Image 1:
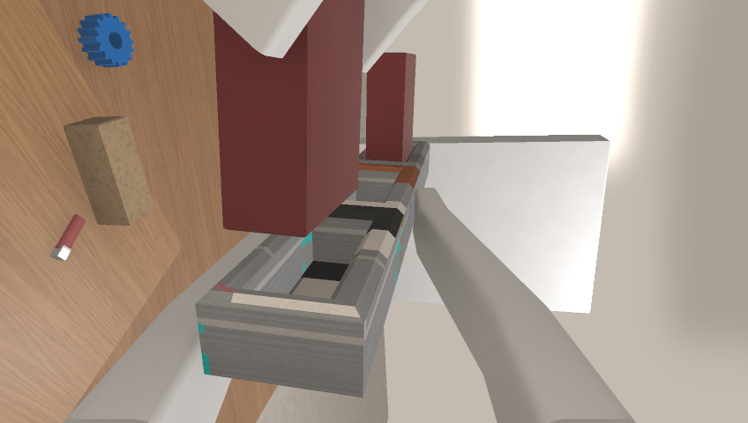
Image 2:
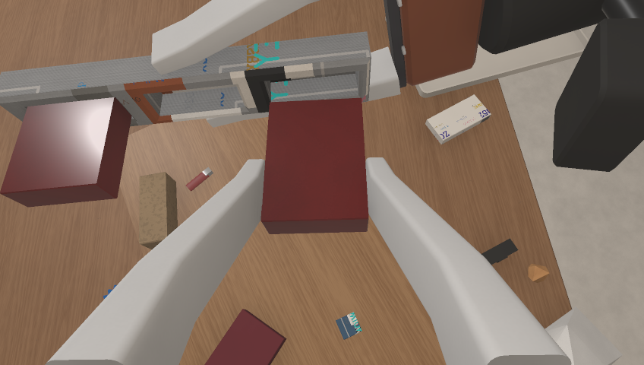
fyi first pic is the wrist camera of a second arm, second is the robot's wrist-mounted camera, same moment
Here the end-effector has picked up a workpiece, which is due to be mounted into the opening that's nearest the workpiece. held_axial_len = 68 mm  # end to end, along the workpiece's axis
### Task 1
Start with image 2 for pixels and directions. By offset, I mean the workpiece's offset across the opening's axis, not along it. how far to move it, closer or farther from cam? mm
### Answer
closer, 3.4 mm
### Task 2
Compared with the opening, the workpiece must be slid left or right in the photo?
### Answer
Left
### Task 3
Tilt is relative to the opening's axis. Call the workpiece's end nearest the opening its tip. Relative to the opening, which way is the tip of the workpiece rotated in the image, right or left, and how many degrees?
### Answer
Right, 4.1 degrees
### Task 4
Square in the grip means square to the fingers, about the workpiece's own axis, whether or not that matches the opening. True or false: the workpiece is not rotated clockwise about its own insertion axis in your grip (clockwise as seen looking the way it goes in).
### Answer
True
